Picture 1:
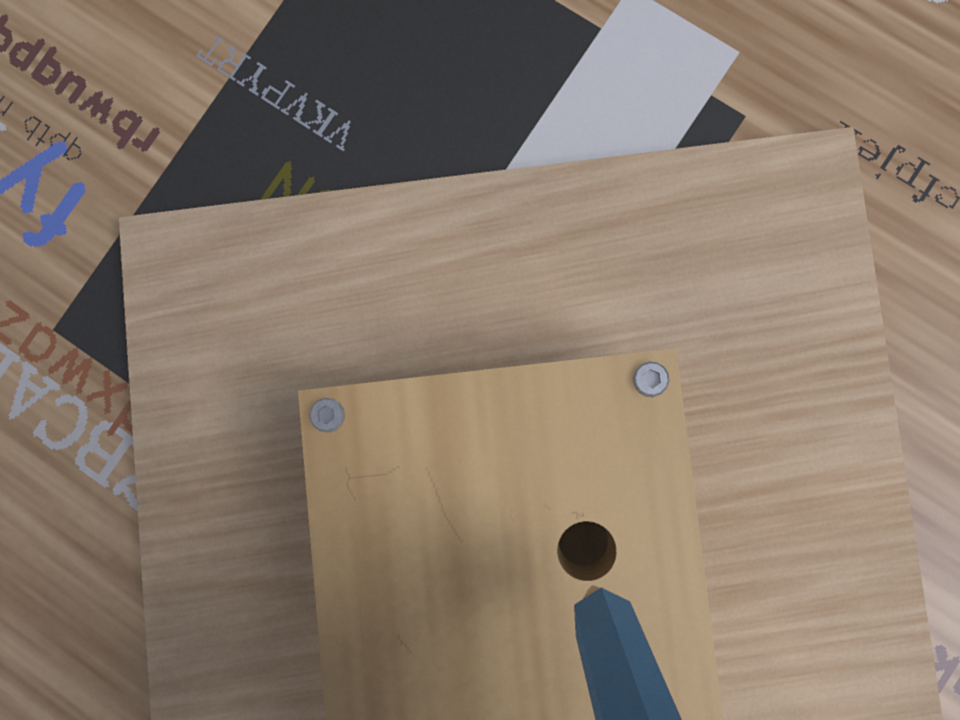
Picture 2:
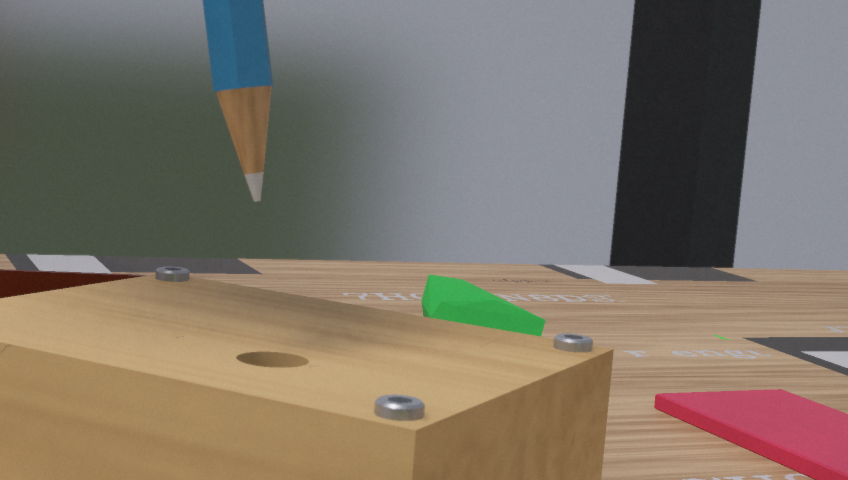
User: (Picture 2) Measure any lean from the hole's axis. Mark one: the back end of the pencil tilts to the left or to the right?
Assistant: left
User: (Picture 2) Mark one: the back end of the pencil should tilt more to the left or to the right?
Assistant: right
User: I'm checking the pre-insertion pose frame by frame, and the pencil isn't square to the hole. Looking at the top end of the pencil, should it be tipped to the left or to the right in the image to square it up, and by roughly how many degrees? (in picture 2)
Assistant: To the right, about 10°
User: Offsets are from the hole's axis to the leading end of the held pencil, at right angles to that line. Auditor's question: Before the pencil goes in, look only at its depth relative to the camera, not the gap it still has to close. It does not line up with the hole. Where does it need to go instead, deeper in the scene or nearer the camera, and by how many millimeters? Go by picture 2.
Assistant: Nearer the camera, 3 mm
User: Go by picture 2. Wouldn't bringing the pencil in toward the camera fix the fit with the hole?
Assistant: Yes
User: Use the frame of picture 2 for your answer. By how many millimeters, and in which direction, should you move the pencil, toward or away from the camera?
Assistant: 3 mm toward the camera
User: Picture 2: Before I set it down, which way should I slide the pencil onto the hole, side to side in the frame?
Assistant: Right
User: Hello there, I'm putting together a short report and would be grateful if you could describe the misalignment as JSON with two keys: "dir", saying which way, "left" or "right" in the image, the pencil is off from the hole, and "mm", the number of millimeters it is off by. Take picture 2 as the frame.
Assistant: {"dir": "left", "mm": 4}
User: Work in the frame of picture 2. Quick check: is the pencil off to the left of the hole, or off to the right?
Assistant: It's off to the left.
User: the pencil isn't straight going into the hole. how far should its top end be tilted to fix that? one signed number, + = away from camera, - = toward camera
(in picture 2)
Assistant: -4°
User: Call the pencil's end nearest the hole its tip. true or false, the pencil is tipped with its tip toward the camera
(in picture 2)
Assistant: true
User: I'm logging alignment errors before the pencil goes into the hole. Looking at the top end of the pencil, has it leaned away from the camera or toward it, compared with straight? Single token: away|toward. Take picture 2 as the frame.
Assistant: away
